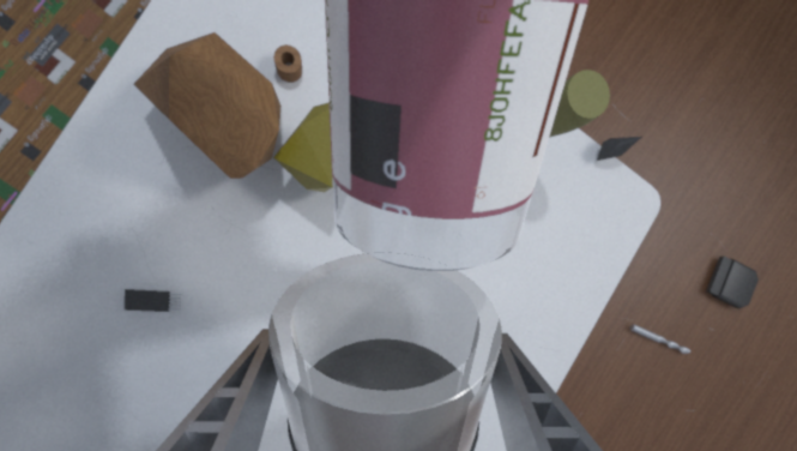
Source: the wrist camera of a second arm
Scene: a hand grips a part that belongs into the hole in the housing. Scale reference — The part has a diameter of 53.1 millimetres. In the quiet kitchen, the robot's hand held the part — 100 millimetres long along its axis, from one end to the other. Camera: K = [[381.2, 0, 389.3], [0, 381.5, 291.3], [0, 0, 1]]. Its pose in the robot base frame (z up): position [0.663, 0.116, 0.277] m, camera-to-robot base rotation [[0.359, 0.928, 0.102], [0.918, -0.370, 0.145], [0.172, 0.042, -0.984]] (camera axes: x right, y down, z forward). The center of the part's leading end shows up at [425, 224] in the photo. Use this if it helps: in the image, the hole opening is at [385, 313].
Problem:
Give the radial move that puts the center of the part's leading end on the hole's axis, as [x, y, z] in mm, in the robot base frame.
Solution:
[-0.6, -12.8, 4.0]

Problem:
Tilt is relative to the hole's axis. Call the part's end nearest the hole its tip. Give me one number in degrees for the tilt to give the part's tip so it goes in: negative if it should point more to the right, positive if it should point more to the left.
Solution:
-1.5°

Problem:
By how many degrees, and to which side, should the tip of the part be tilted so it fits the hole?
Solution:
1.5° to the right

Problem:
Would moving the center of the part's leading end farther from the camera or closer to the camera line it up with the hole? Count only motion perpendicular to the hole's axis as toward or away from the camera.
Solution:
Closer

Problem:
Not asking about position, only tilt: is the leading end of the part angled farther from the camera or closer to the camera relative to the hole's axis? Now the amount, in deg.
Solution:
Closer, 1.2°

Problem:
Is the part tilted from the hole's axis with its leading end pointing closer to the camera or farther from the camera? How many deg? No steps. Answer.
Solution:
Closer, 1.2°

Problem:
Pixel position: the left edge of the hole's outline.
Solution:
[293, 308]

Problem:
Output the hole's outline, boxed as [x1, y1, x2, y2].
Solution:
[290, 261, 479, 390]

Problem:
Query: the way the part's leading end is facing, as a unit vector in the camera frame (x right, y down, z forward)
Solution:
[-0.05, 0.79, 0.61]

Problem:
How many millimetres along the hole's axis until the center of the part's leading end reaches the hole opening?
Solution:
29.1 mm

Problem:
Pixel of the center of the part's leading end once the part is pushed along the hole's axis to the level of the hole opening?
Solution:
[418, 300]

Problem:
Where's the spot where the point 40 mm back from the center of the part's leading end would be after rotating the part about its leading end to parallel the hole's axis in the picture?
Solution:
[439, 68]
